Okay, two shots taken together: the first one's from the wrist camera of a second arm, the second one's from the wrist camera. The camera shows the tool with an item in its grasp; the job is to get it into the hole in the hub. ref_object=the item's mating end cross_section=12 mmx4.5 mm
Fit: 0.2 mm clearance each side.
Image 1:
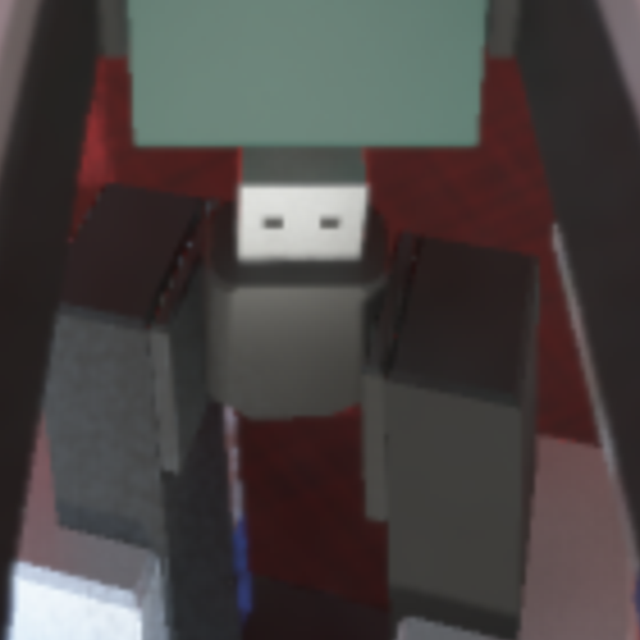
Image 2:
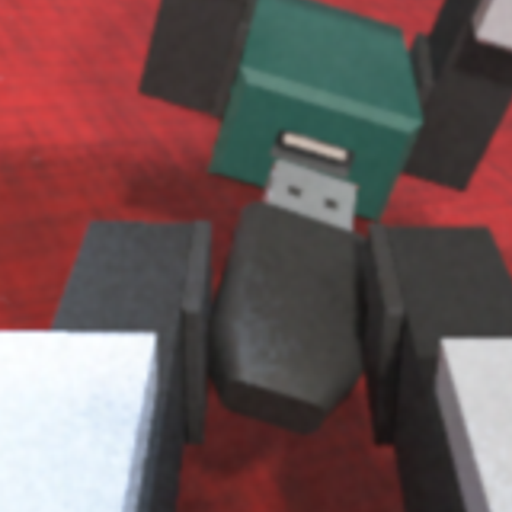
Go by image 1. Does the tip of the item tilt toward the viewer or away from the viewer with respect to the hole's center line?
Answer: Toward
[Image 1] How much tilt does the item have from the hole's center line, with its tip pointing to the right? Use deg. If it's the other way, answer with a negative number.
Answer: 2
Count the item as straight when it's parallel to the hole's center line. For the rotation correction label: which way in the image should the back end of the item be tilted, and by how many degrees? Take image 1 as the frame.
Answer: Right, 2°
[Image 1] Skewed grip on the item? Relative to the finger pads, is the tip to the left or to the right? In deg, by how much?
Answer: Right, 8°
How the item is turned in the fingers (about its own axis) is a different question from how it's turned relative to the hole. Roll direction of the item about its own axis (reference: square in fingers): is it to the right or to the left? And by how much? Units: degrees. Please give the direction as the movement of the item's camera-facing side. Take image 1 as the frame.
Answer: Right, 17°
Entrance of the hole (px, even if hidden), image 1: [304, 84]
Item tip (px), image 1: [303, 163]
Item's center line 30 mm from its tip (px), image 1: [290, 344]
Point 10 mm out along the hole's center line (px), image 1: [303, 172]
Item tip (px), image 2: [312, 182]
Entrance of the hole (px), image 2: [313, 153]
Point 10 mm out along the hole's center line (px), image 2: [311, 186]
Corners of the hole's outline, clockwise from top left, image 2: [279, 128], [356, 152], [346, 178], [269, 155]
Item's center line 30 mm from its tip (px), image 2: [283, 347]
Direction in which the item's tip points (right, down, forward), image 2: [0.15, -0.60, 0.79]
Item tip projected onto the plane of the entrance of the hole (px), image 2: [313, 153]
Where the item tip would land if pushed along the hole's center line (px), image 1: [304, 84]
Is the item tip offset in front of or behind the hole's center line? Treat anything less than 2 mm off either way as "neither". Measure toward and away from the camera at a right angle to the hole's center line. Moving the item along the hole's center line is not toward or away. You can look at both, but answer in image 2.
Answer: neither
